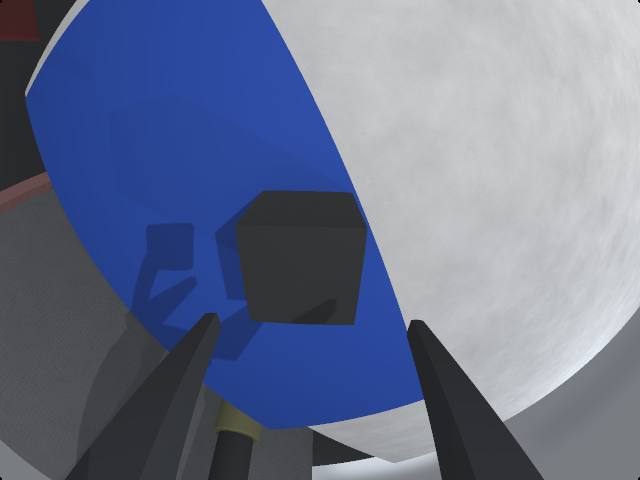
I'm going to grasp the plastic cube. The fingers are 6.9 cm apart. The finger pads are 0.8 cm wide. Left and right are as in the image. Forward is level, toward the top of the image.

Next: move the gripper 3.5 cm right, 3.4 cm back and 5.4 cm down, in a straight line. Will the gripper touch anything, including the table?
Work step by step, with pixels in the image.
Path of the gripper's tip: (313, 327) to (375, 300)
Height above the table: 10.3 cm to 4.9 cm
After 5.8 cm, a finger hits the plastic cube at (304, 307).
Answer: Yes.

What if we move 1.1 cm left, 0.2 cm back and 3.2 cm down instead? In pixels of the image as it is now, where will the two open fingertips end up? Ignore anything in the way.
(220, 274) and (365, 281)
